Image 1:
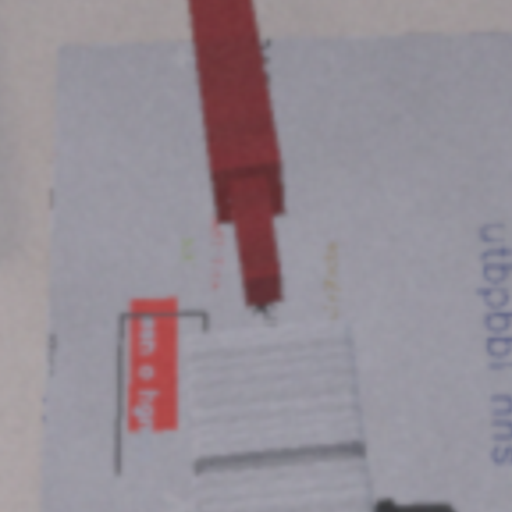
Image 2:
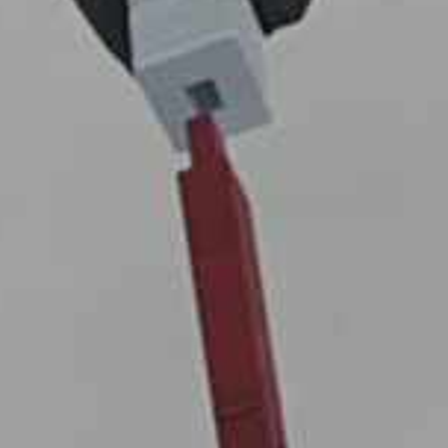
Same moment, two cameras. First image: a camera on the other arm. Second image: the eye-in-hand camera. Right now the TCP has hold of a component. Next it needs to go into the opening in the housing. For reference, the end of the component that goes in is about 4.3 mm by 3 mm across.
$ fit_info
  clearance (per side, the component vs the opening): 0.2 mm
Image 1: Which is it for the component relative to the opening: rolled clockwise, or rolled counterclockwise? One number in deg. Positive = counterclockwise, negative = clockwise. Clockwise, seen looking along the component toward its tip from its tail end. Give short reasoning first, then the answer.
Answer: Across its tip, its midline runs from (243, 293) to (283, 288)
Matched to the opening, that would run from (243, 293) to (283, 288)
So it's rolled about 0°
Answer: 0

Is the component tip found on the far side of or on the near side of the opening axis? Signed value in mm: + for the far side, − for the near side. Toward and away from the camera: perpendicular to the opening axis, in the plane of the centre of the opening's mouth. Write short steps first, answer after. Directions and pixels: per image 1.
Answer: Image 1: tip at (263, 291), opening at (271, 373)
Image 2: tip at (204, 129), opening at (205, 97)
Let g be the gap along the axis, d the offset away from image 1's camera, and s the offset to the right in image 1
s ≈ 0.0 mm
In image 1 it looks 6.2 mm out along the axis: 0.86 g - 0.51 d = 6.2
In image 2 it looks 3.2 mm out along the axis: 0.68 g + 0.71 d + 0.2 s = 3.2
Solving: g = 6.3 mm, d = -1.5 mm
Answer: -1.5

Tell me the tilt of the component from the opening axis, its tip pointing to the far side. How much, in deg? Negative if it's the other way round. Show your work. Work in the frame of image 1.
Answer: Tip at (263, 291)
20 mm back along its center line: (231, 80)
If it were straight, that would be at (242, 86)
The difference has a component of 7.3 px to the near side
At about 8.39 px/mm, that's 7.3 / 8.39 = 0.9 mm
Its tail end leans asin(0.9 / 20) = 3° that way, so its tip points to the far side
Answer: +3

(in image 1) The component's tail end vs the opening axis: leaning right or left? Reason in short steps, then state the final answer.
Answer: Tip at (263, 291)
20 mm back along its center line: (231, 80)
If it were straight, that would be at (242, 86)
The difference has a component of 10.9 px left
At about 12.27 px/mm, that's 10.9 / 12.27 = 0.9 mm
Its tail end leans asin(0.9 / 20) = 3° that way, so its tip points right
Answer: Left
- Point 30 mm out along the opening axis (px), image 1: (240, 65)
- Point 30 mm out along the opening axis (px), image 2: (229, 312)
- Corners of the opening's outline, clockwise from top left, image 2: (183, 87), (211, 77), (226, 107), (198, 117)
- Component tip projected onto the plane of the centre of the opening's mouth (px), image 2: (200, 87)
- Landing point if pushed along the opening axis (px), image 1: (270, 362)
